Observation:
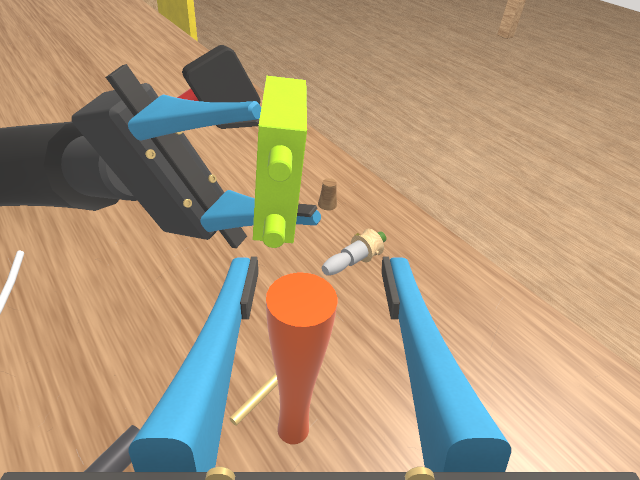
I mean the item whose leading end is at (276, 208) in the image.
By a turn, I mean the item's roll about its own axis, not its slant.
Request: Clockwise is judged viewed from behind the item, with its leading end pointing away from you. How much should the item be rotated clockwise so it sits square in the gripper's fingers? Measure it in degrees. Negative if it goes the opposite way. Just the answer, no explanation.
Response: 32

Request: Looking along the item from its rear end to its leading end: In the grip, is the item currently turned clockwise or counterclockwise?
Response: counterclockwise

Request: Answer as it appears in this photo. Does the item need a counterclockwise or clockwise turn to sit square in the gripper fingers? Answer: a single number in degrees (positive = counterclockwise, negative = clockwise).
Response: 32
